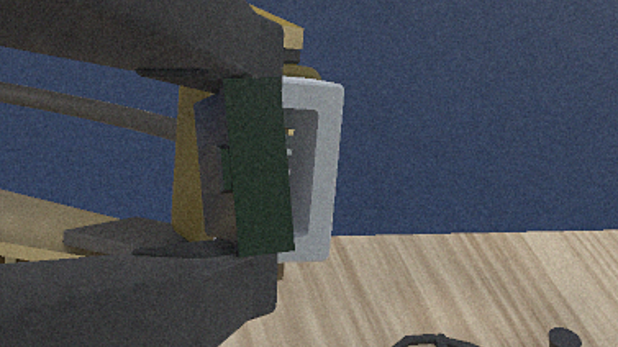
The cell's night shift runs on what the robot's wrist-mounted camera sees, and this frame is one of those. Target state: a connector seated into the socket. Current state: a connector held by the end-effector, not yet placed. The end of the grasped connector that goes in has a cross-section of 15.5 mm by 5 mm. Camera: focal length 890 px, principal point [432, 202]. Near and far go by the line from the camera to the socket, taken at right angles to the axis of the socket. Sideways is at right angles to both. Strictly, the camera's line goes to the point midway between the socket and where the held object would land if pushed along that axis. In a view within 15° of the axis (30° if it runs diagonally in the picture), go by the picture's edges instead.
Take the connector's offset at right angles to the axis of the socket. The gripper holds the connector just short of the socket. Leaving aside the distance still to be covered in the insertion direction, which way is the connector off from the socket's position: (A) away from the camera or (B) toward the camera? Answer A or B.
B
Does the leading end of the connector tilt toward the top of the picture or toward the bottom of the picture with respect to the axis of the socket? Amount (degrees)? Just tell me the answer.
down, 5°
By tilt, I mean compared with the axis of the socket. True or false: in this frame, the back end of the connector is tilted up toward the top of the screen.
True
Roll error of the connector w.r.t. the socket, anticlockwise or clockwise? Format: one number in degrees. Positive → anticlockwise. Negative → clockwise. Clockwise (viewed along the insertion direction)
7
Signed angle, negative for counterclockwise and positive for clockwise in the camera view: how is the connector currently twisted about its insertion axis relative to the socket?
-7°
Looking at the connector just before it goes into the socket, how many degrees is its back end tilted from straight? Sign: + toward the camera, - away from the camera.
+12°
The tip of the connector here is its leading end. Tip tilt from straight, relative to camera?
12° away from the camera.
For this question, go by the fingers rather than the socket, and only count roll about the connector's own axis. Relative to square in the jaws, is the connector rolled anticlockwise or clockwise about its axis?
anticlockwise
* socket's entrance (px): [292, 173]
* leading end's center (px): [220, 167]
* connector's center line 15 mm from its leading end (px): [248, 166]
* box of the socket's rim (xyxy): [265, 107, 319, 237]
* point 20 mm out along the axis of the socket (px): [369, 204]
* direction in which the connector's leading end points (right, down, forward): [-0.41, -0.03, 0.91]
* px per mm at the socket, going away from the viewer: 7.4
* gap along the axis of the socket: 2 mm
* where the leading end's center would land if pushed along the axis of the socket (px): [215, 165]
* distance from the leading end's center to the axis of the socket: 10 mm
